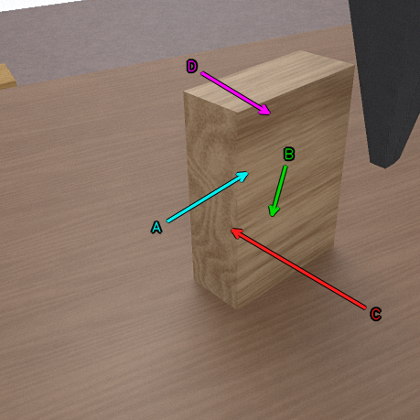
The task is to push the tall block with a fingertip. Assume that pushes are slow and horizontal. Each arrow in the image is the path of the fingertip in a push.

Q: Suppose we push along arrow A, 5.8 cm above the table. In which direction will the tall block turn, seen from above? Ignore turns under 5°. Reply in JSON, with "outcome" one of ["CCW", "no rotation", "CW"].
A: {"outcome": "no rotation"}
